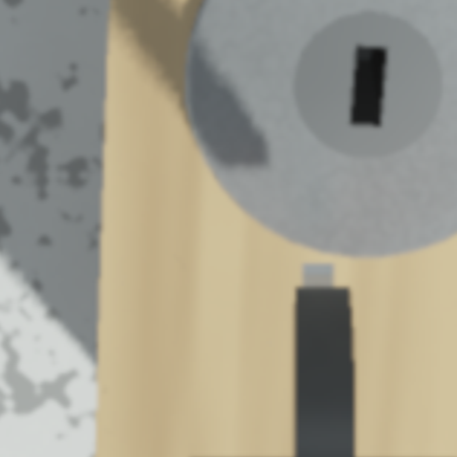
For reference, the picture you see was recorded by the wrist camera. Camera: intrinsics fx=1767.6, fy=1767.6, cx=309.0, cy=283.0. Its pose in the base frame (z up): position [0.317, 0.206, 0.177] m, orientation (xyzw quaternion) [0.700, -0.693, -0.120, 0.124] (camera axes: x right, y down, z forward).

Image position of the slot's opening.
(368, 86)
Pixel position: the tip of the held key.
(317, 274)
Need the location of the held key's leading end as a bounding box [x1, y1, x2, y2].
[302, 262, 333, 285]
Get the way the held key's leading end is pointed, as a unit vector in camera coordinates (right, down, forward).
[0.00, -0.34, 0.94]
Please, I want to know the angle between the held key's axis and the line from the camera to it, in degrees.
20
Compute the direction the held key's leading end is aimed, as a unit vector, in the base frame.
[0.00, 0.00, -1.00]
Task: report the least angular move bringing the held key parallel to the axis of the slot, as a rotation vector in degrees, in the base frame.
[0, 0, 0]
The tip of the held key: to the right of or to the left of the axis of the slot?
left
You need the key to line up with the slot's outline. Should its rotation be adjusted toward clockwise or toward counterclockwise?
It should be adjusted toward clockwise.
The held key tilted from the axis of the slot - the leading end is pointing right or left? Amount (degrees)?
0°
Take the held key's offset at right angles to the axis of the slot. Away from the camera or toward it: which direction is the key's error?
Away from the camera.
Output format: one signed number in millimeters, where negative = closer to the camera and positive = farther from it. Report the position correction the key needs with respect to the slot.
-13.0
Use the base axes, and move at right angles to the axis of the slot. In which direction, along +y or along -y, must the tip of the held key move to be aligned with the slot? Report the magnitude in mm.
4.2 mm -y
